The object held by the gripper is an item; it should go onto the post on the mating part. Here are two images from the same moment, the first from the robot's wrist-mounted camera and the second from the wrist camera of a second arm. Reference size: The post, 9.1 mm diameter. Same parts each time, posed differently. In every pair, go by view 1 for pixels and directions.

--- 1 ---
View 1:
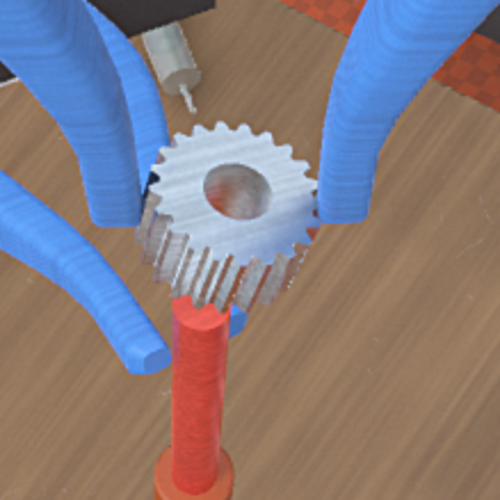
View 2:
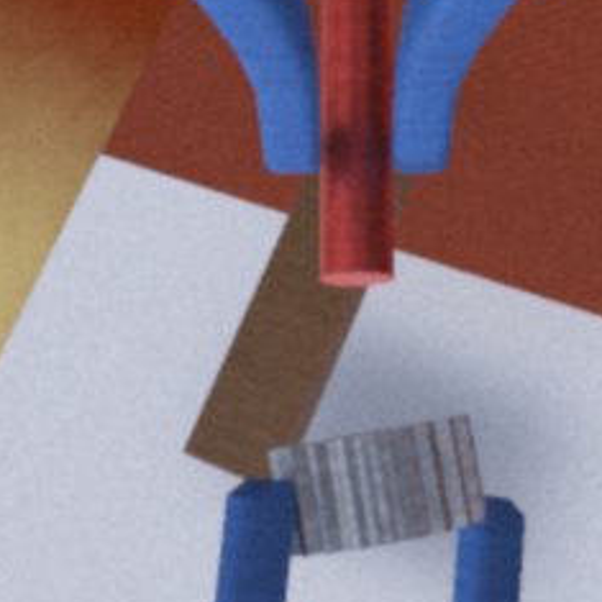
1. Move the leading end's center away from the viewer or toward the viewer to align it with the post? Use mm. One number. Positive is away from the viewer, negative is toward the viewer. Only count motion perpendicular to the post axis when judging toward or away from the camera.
0.6
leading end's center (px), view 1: (217, 241)
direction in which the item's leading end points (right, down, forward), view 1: [-0.25, 0.58, 0.77]

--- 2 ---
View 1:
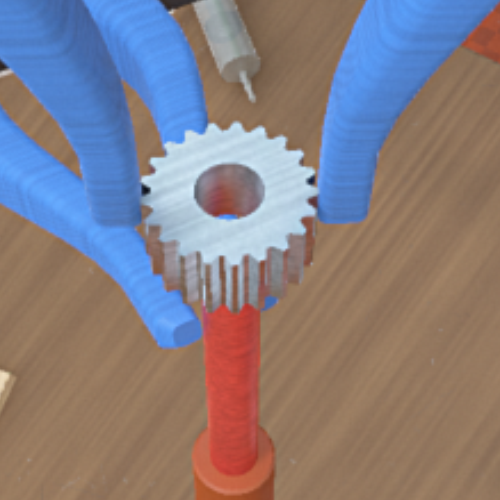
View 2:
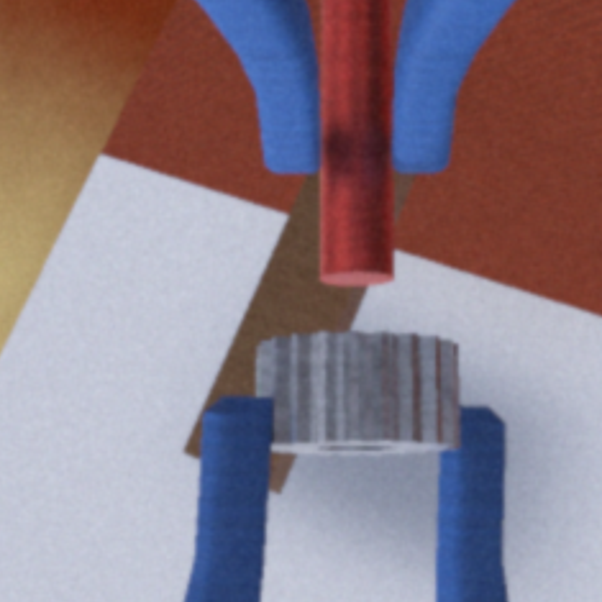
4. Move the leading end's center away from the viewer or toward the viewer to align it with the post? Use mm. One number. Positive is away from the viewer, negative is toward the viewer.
0.0
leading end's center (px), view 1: (230, 241)
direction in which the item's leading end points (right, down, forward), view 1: [-0.01, 0.60, 0.80]

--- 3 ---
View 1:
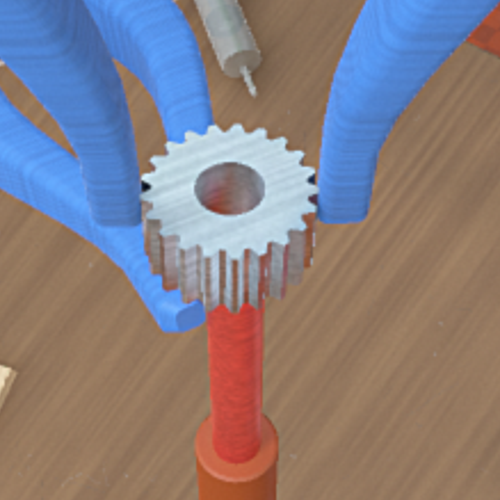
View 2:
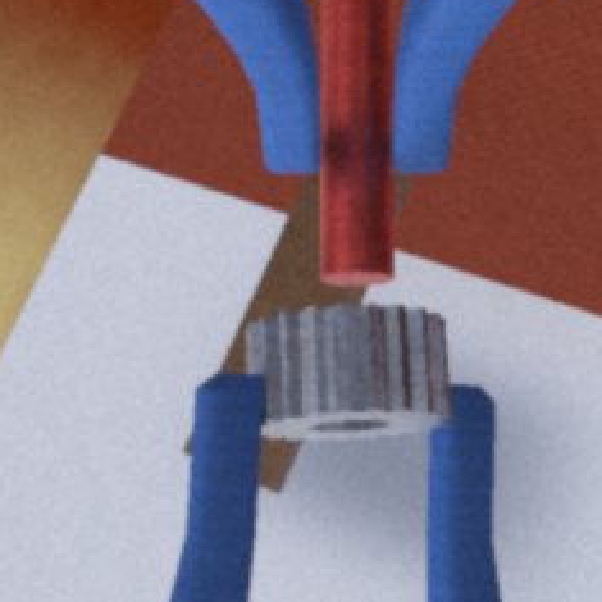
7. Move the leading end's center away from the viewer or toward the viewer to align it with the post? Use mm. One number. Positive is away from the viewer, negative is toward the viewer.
1.7
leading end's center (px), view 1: (229, 244)
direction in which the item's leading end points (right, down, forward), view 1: [-0.03, 0.65, 0.76]

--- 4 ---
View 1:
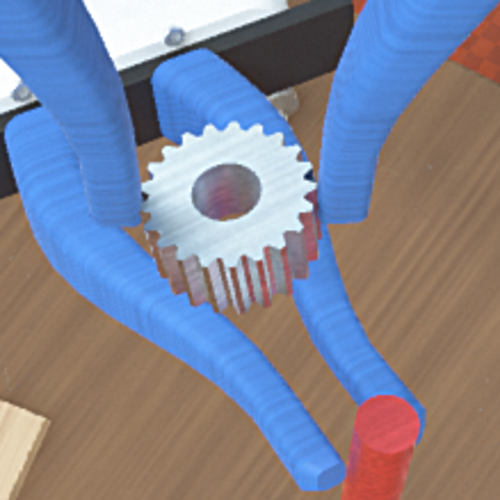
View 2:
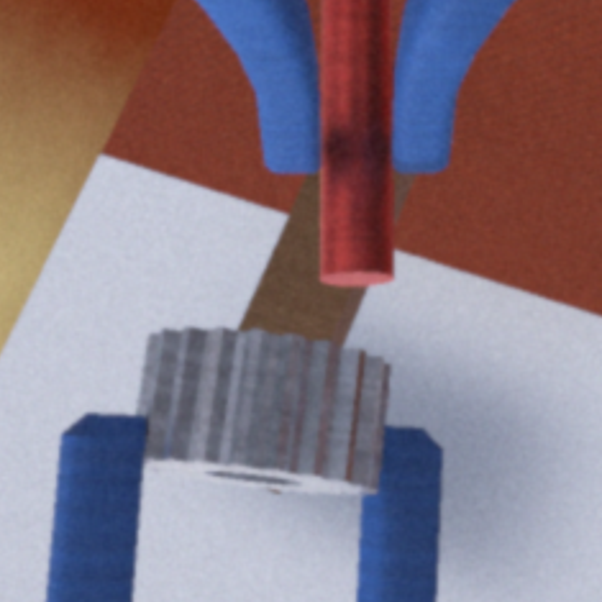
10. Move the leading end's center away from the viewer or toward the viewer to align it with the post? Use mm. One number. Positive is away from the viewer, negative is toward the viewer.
-19.5
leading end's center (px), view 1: (237, 240)
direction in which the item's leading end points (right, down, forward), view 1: [0.10, 0.58, 0.81]

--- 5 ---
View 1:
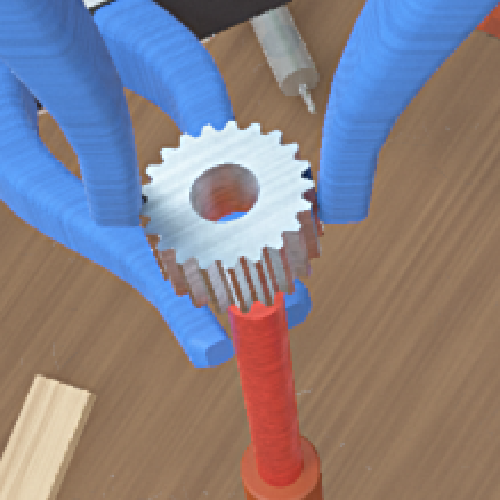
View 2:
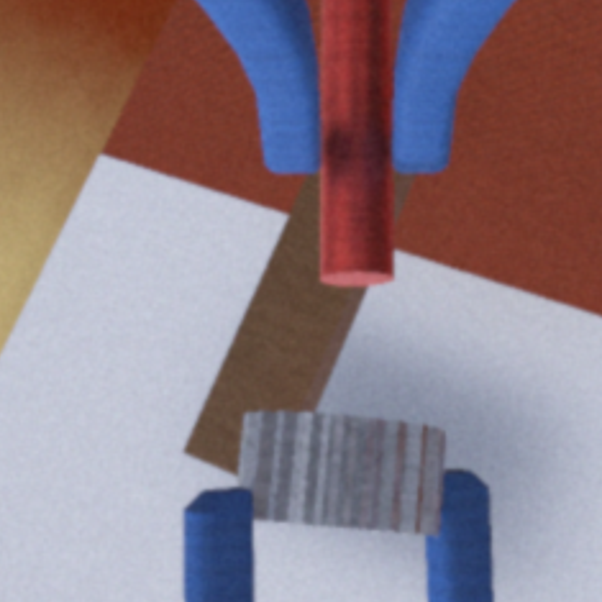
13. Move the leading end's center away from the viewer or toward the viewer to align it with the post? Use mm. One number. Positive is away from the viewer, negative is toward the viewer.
1.7
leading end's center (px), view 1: (239, 240)
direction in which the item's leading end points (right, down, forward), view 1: [0.15, 0.55, 0.82]
